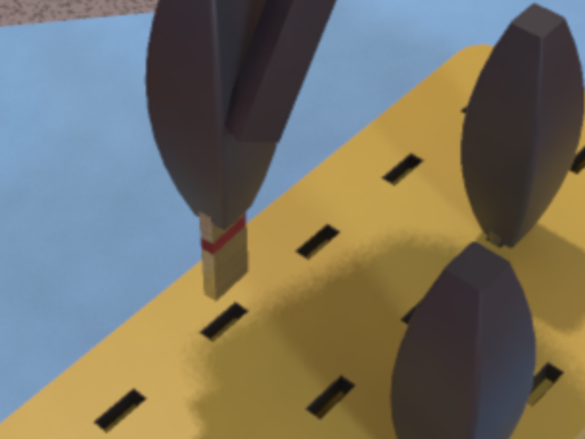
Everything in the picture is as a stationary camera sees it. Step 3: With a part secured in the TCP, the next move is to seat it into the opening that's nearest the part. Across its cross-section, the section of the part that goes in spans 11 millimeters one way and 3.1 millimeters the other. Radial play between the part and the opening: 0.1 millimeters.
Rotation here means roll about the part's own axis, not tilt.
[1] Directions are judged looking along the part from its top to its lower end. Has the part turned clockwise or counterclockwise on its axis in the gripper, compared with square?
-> Counterclockwise
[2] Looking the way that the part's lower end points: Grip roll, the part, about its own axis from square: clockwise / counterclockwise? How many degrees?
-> Counterclockwise, 25°
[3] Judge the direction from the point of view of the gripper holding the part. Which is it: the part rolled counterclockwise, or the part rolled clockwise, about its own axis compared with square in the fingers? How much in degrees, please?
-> Counterclockwise, 25°
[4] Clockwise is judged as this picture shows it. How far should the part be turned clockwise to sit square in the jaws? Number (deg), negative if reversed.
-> +25
